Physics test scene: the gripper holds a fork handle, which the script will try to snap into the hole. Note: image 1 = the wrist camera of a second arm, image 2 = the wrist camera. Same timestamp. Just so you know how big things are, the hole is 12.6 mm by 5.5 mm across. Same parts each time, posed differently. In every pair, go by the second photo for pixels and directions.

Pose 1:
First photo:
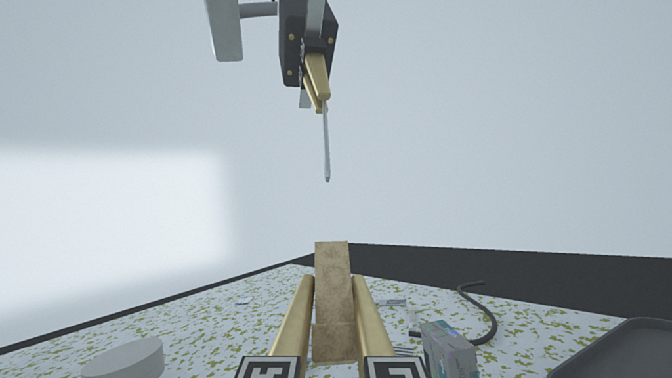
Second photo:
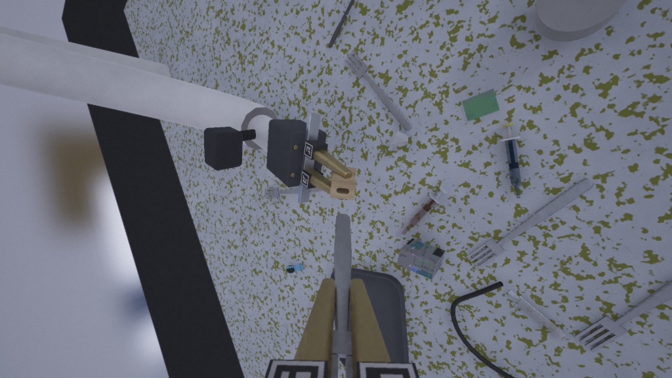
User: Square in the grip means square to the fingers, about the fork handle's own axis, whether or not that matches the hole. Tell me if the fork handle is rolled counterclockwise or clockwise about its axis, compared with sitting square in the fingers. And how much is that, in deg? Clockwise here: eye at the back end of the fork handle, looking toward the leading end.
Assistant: clockwise, 7°

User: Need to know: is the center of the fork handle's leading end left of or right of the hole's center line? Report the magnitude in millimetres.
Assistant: right, 0.5 mm

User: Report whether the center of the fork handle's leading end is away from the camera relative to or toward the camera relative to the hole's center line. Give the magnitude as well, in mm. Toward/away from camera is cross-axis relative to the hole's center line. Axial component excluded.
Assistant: away, 0.7 mm

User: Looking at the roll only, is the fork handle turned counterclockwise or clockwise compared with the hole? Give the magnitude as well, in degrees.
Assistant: 0°

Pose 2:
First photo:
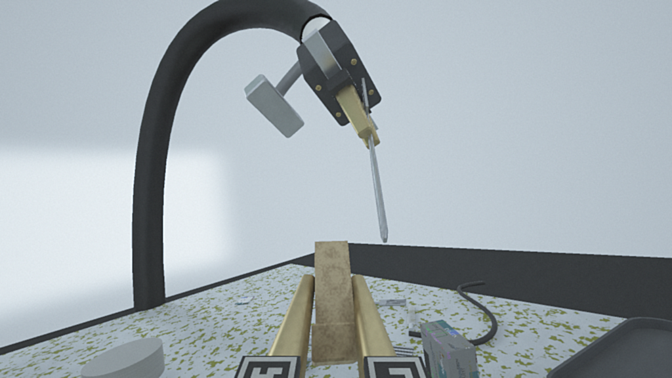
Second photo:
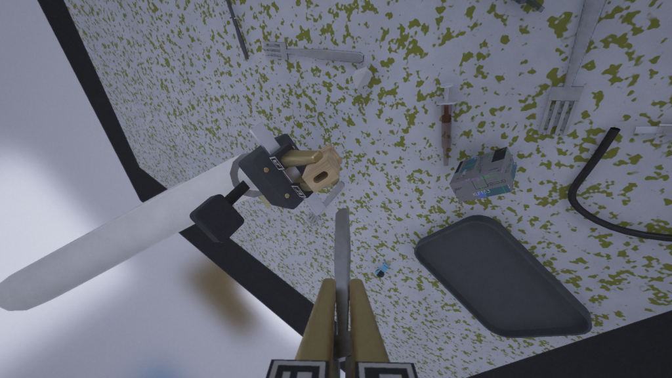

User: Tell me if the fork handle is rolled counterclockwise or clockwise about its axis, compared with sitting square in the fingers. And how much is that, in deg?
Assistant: counterclockwise, 26°

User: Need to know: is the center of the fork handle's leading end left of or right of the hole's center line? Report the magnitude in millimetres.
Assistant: right, 18.8 mm

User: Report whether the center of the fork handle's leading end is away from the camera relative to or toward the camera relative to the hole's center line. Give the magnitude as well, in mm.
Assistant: away, 23.2 mm

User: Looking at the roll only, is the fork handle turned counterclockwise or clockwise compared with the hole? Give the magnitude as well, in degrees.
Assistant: clockwise, 9°

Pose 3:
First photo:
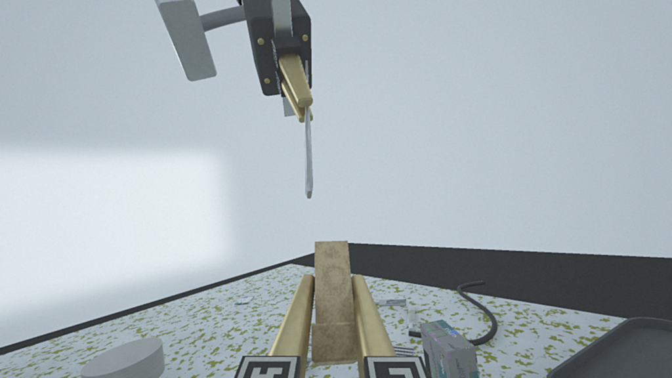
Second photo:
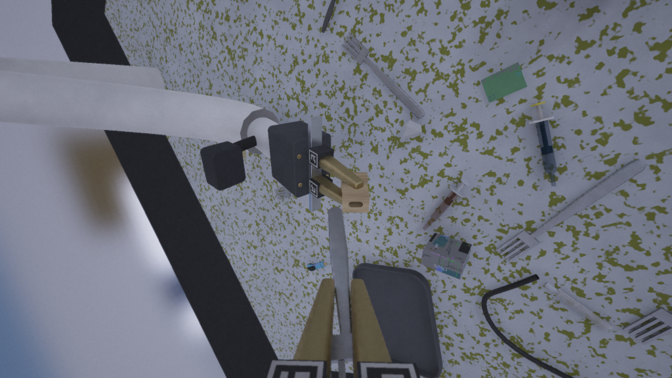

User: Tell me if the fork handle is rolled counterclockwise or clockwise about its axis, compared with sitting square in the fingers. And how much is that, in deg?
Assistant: counterclockwise, 5°

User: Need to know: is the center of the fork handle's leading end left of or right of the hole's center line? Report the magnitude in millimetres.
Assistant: left, 17.0 mm

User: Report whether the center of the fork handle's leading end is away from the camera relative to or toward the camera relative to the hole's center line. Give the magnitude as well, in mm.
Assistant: toward, 10.9 mm

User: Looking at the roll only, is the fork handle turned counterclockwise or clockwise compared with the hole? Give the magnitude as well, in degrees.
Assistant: counterclockwise, 5°

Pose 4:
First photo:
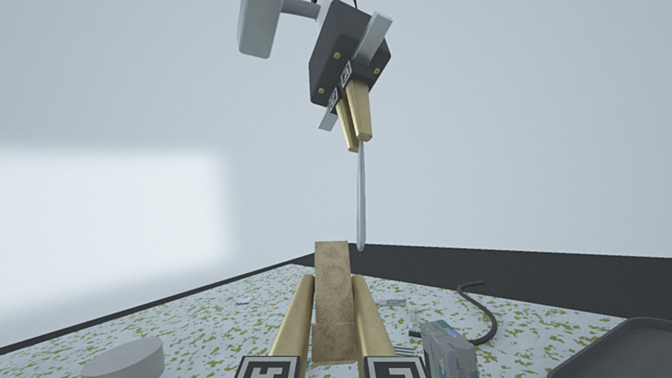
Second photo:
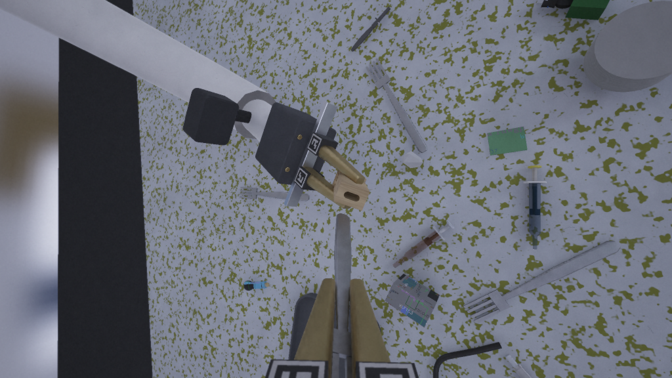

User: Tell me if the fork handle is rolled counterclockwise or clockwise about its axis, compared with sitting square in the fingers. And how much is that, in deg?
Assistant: clockwise, 18°

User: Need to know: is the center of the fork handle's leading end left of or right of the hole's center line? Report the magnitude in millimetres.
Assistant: left, 8.9 mm

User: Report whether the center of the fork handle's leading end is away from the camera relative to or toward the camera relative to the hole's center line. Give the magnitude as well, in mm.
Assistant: away, 13.7 mm

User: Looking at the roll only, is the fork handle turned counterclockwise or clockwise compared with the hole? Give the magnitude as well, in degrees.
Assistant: counterclockwise, 3°

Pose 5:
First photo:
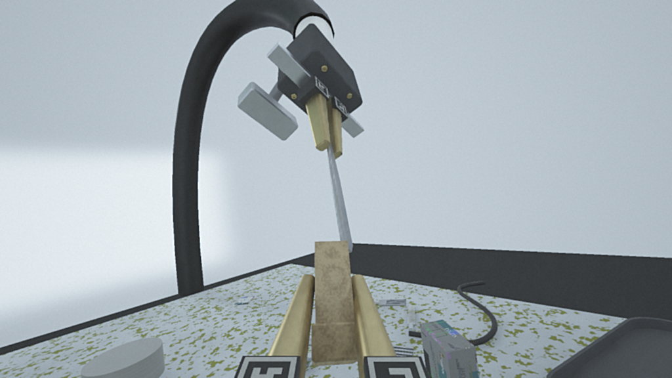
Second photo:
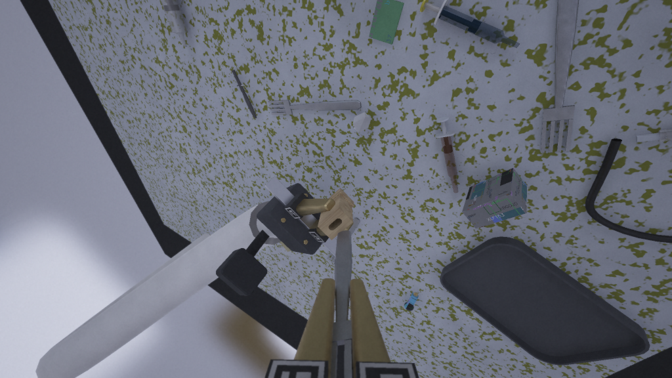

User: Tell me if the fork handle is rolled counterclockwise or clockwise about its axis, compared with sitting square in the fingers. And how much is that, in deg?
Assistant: counterclockwise, 12°

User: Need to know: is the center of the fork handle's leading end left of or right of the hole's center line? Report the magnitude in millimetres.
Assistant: right, 7.4 mm

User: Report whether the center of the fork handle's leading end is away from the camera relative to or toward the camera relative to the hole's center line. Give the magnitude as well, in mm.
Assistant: away, 6.0 mm

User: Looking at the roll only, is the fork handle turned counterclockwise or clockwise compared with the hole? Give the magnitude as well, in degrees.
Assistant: clockwise, 31°

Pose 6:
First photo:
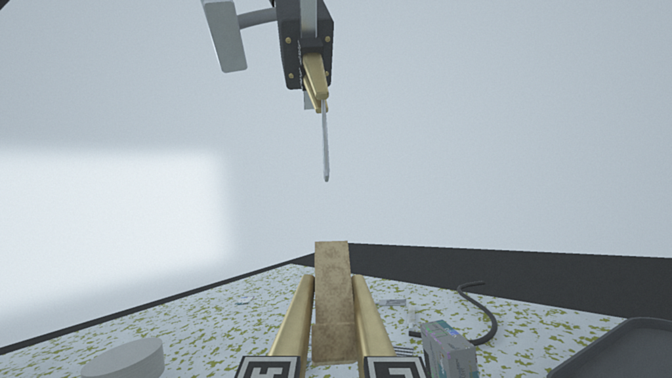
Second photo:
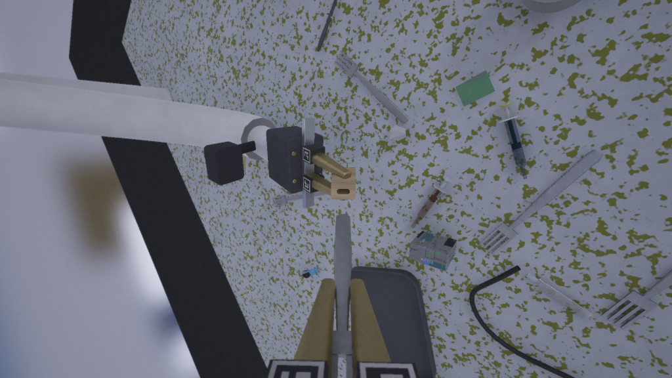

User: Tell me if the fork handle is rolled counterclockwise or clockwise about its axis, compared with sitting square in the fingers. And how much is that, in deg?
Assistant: 0°

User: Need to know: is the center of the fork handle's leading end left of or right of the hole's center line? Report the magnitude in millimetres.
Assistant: 0.0 mm

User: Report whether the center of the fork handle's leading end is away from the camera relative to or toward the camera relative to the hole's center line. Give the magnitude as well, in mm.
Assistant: 0.0 mm

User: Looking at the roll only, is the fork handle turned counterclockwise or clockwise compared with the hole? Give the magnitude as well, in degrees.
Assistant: 0°
